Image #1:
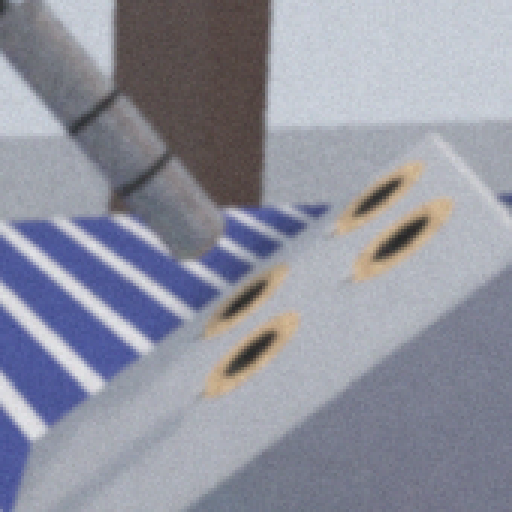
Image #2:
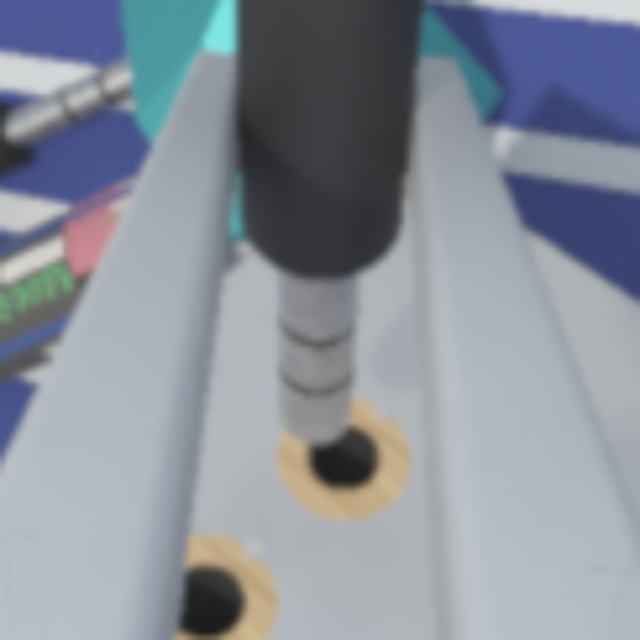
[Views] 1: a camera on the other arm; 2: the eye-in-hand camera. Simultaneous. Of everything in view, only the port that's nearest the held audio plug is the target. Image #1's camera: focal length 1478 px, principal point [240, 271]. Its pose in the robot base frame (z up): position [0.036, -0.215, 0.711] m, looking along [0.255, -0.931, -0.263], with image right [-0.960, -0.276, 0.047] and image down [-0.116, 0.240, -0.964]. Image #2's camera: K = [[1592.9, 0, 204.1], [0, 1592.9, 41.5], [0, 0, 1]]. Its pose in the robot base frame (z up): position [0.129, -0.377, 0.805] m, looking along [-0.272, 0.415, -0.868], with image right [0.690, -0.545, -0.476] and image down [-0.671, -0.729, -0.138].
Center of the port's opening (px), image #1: [250, 354]
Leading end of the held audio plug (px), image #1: [206, 247]
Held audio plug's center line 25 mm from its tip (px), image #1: [37, 44]
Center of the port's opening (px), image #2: [343, 457]
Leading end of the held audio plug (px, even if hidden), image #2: [314, 416]
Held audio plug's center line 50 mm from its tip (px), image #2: [327, 26]
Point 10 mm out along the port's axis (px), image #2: [347, 402]
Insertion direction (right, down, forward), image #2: [0.03, 0.67, 0.74]
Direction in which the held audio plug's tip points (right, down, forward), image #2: [0.03, 0.67, 0.74]
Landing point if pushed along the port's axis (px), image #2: [311, 478]
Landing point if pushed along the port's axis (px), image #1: [279, 334]
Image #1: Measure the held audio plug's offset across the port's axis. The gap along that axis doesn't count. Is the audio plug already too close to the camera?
Yes
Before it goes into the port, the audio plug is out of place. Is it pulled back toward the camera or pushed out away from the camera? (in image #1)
Pulled back
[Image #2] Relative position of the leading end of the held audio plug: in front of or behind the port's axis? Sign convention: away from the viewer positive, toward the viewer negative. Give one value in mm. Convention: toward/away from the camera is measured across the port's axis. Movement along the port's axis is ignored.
-2
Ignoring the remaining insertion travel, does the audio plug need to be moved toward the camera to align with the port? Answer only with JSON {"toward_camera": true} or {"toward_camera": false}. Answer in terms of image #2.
{"toward_camera": false}
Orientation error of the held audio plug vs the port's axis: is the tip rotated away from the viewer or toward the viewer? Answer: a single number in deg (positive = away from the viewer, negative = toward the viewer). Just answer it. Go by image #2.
0
